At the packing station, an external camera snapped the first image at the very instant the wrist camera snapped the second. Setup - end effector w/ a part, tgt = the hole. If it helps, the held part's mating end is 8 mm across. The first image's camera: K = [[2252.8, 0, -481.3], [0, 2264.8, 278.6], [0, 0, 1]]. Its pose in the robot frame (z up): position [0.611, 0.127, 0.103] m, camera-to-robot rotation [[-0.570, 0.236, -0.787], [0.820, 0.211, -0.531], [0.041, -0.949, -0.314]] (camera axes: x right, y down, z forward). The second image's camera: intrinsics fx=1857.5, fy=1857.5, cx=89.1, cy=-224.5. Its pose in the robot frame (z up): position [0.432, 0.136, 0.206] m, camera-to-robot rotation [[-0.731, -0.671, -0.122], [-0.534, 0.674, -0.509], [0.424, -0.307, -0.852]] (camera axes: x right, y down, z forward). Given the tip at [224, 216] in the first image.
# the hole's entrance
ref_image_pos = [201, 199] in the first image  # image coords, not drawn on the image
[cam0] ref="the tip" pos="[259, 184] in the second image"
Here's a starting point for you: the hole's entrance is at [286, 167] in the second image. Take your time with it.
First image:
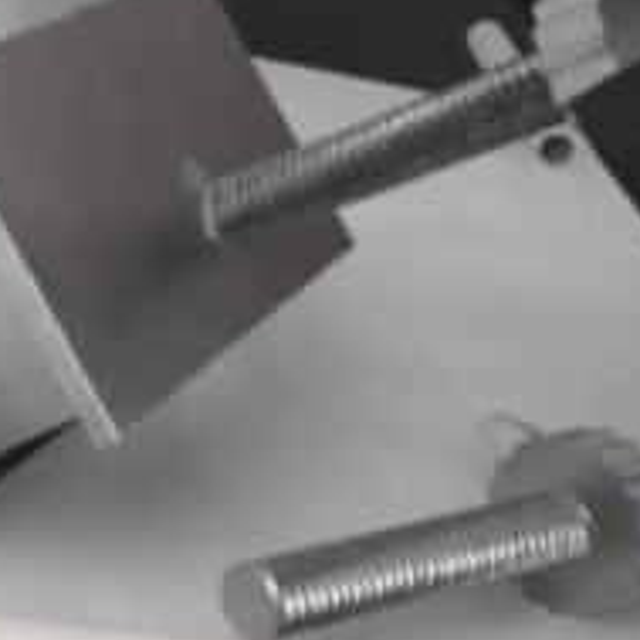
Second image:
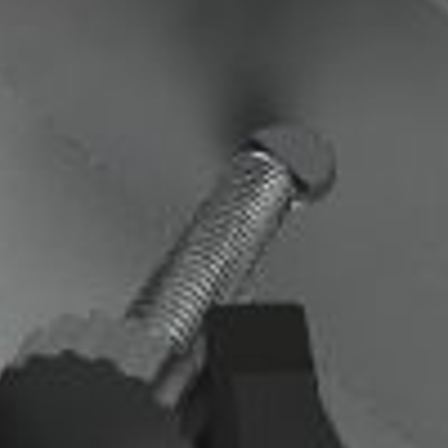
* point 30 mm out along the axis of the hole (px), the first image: [447, 74]
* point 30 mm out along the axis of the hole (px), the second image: [265, 345]
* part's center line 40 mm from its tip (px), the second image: [131, 386]
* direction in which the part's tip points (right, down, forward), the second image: [0.36, -0.23, 0.90]
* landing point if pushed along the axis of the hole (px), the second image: [261, 175]
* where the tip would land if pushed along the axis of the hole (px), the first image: [209, 223]
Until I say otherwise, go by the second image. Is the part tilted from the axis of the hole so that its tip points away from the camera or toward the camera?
away
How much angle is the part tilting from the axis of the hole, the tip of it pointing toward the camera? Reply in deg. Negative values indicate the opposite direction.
-5
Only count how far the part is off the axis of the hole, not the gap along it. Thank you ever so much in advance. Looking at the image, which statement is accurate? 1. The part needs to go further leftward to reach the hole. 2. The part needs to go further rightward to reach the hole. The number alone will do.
2
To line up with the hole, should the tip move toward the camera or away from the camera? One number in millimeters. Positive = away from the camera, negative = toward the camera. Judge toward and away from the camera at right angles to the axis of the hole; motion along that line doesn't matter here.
-1.5
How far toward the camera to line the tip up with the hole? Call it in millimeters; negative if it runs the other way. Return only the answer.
1.5
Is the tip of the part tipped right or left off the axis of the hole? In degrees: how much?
right, 12°
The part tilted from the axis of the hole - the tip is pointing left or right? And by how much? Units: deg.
right, 12°
